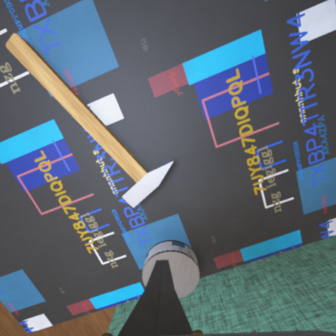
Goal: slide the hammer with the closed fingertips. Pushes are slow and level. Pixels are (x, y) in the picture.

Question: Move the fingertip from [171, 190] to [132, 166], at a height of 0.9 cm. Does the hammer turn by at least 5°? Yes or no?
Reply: Yes
